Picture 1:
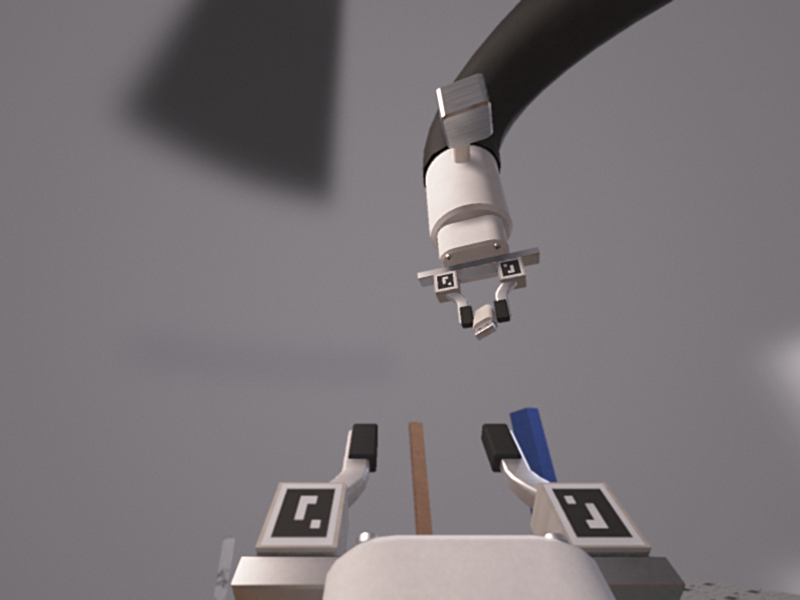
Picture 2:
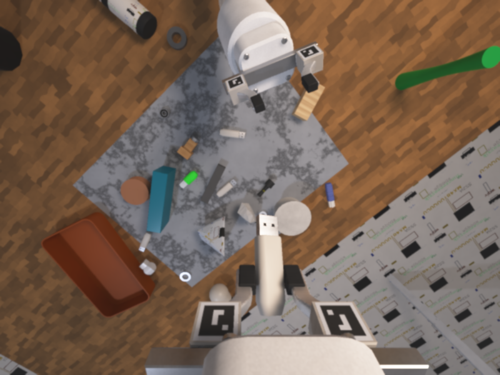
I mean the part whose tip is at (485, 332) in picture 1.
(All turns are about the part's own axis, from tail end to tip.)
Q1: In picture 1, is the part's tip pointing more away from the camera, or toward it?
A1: Toward
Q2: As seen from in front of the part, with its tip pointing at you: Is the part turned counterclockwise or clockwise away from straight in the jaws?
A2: Counterclockwise
